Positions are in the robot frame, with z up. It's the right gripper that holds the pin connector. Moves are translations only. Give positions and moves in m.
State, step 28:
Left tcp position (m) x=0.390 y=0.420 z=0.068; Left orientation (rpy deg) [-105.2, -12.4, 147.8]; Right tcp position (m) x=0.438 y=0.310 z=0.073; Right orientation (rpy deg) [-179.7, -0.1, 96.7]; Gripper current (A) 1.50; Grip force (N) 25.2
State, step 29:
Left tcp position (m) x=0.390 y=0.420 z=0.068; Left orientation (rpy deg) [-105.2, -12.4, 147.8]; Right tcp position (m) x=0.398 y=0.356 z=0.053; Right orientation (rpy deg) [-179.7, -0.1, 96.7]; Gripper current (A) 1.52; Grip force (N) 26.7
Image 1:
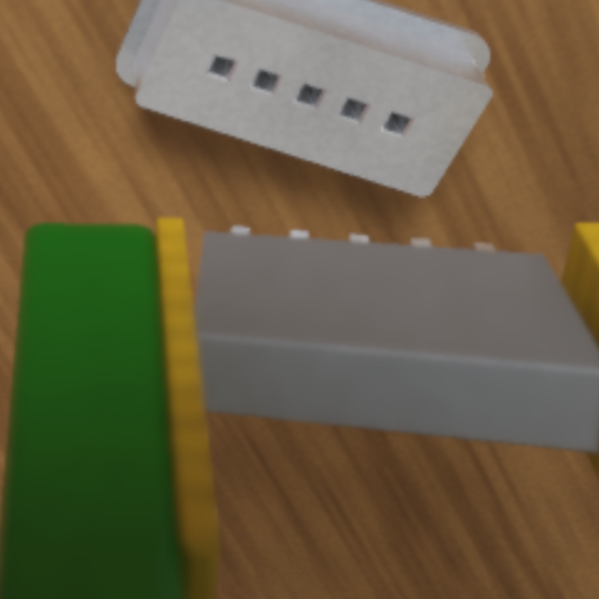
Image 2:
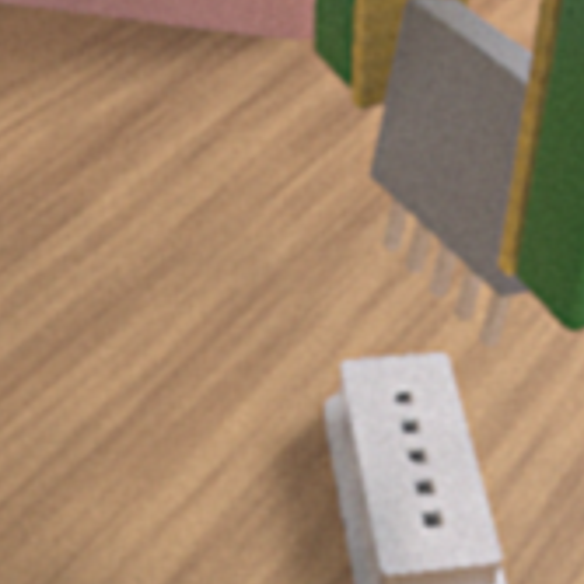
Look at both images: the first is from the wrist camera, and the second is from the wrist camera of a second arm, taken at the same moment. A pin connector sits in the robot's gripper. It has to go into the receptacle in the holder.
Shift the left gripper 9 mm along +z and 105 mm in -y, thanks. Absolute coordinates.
x=0.390 y=0.315 z=0.077
